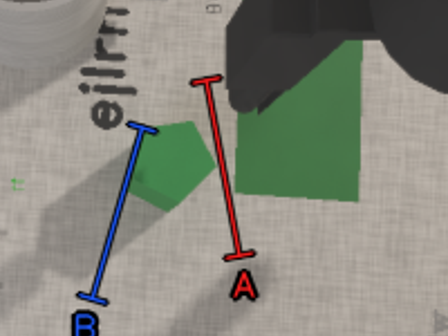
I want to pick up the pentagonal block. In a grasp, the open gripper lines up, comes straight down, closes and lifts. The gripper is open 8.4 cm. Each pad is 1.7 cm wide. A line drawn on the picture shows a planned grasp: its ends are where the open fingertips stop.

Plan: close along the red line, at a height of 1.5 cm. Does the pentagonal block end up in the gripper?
No
